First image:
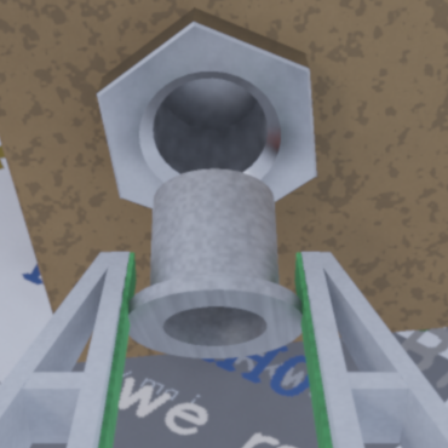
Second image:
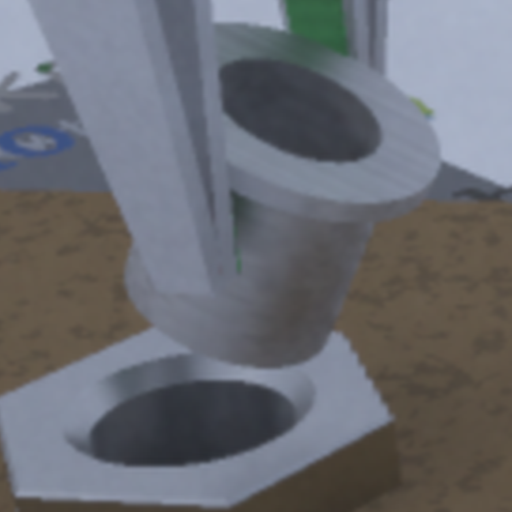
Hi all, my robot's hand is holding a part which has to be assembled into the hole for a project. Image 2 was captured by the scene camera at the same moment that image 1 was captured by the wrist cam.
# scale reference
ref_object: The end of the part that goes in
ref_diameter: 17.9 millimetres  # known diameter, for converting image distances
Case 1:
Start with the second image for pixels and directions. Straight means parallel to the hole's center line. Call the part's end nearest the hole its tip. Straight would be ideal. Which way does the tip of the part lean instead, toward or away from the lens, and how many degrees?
Away from the lens, 14.4°
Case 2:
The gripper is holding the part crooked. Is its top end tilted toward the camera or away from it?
toward
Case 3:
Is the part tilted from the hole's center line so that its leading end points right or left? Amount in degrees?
23.3 deg left
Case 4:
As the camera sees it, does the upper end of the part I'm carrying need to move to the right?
No
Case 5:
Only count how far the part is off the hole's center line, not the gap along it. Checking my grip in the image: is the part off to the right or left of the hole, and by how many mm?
Right, 4.9 mm
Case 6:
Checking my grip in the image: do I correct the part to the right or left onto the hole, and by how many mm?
Left, 4.9 mm
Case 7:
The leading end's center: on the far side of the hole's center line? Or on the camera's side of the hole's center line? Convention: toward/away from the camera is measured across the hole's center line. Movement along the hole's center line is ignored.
Camera's side
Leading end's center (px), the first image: x=213, y=202
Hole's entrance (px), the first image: x=210, y=137
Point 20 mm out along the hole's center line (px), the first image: x=209, y=205
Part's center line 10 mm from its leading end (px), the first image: x=214, y=263
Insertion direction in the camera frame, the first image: [0.00, -0.52, 0.86]
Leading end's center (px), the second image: x=229, y=300
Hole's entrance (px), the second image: x=189, y=406
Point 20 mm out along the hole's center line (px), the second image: x=150, y=193
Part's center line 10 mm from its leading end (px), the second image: x=263, y=205
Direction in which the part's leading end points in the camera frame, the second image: [-0.41, 0.71, 0.58]
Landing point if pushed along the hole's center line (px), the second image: x=247, y=409
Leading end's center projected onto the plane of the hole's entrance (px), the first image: x=213, y=167
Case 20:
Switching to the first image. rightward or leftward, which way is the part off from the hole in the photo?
rightward
